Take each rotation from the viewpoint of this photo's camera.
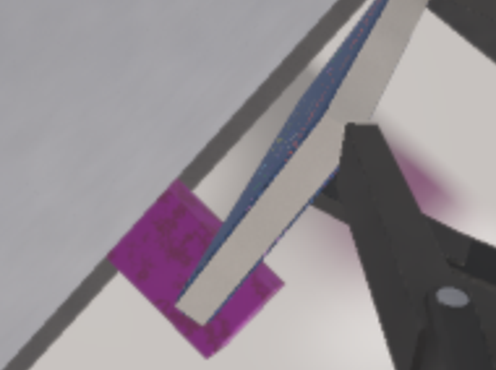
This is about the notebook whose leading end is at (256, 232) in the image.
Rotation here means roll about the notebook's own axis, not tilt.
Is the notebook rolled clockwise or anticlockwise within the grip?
Clockwise

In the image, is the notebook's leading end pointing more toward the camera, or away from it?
Toward

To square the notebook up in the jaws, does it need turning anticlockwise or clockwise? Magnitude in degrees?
Anticlockwise, 10°
